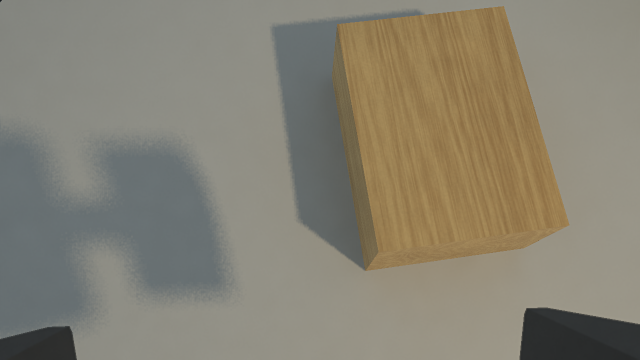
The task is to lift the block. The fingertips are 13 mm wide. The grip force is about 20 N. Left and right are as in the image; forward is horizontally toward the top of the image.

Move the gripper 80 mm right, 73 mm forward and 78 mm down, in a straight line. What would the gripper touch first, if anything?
The block

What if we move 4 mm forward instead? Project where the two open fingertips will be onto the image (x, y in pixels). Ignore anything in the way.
[80, 332] and [518, 315]

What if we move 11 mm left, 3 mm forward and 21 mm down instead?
[64, 344] and [431, 329]

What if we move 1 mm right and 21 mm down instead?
[121, 357] and [488, 342]

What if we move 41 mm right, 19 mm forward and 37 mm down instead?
[310, 280] and [614, 269]

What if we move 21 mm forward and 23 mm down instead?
[130, 261] and [472, 250]

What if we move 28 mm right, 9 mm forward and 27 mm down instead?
[253, 314] and [589, 301]
